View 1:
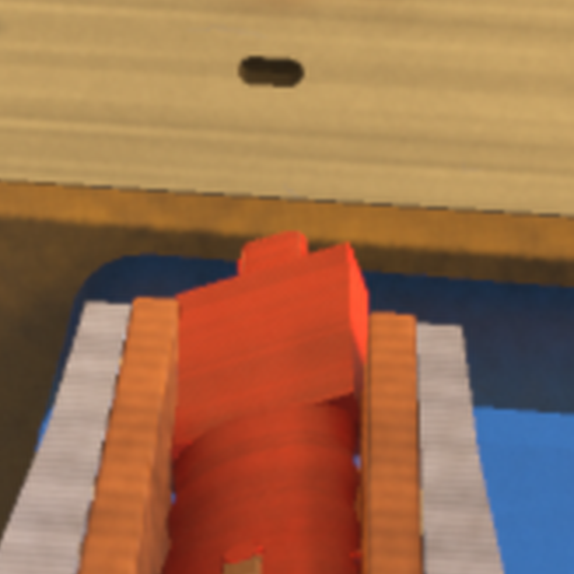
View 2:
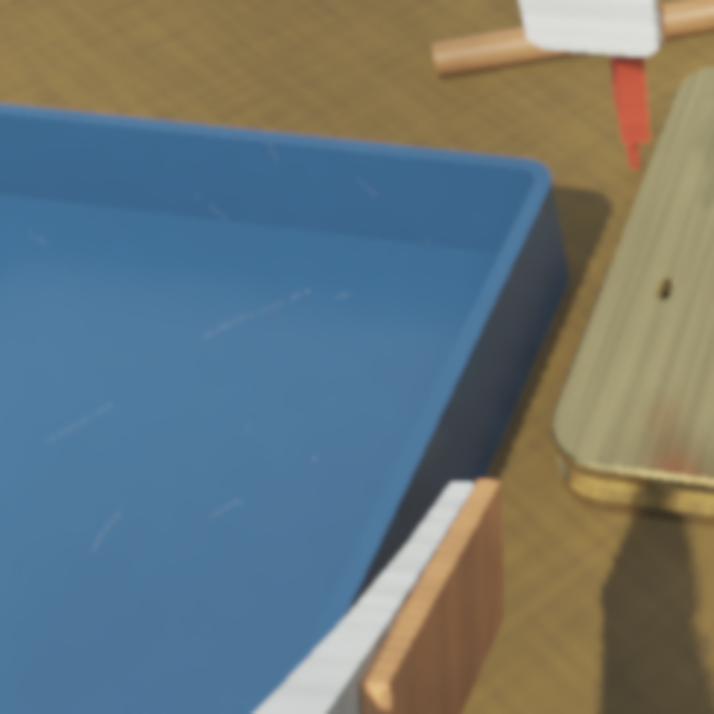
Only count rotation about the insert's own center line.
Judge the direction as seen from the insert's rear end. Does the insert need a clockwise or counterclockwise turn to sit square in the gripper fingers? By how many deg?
22° clockwise
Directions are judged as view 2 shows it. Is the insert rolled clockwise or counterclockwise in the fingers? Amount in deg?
22° counterclockwise
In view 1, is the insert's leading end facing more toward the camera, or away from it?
away
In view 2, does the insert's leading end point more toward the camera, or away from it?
away
